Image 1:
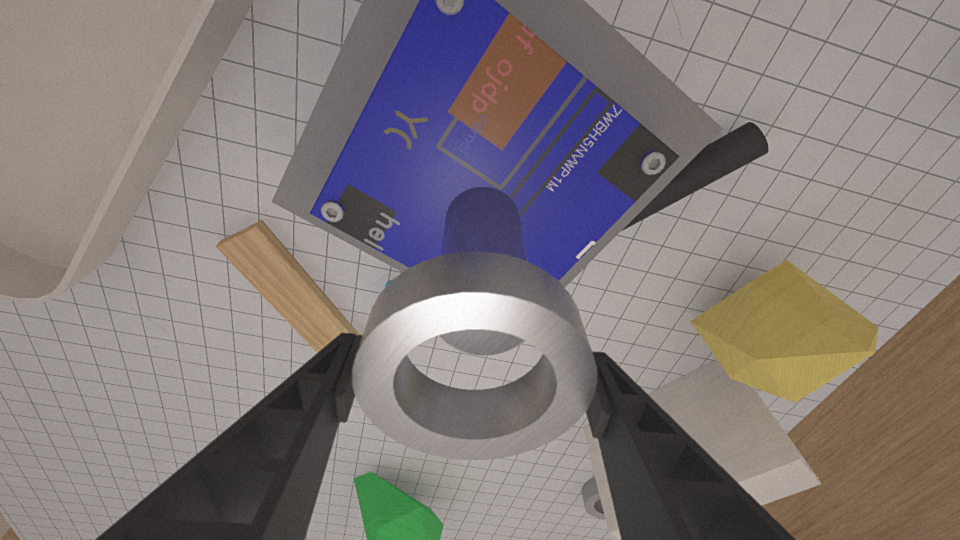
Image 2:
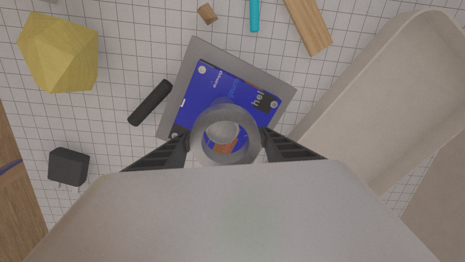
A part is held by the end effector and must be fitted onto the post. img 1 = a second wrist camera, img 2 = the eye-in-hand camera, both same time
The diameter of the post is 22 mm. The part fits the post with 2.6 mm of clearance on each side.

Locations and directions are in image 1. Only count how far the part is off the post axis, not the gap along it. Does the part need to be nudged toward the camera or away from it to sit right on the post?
Away from it
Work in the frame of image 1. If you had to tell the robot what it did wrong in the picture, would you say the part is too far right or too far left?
I'd say it's too far left.
